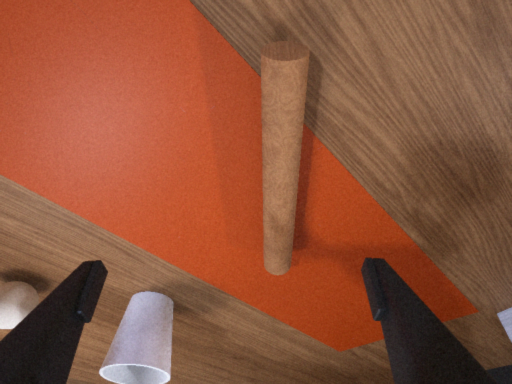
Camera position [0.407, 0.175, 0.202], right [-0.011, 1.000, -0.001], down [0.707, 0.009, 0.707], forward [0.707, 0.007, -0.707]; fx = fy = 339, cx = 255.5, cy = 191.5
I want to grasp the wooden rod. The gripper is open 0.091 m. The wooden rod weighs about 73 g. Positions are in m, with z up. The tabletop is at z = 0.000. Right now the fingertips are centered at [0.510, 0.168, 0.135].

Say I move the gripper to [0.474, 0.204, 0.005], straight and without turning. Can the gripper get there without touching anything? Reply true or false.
true

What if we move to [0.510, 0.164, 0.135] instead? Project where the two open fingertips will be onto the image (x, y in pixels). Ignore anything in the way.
[92, 265] and [349, 263]

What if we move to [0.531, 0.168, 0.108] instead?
[137, 240] and [337, 238]

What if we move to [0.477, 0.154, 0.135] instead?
[22, 201] and [340, 197]

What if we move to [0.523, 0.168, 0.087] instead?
[145, 194] and [333, 192]

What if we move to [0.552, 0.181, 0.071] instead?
[185, 210] and [343, 208]

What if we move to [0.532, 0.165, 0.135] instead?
[114, 296] and [341, 294]

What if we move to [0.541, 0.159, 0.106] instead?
[125, 249] and [315, 247]

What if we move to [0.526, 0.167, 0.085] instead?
[144, 195] and [329, 193]
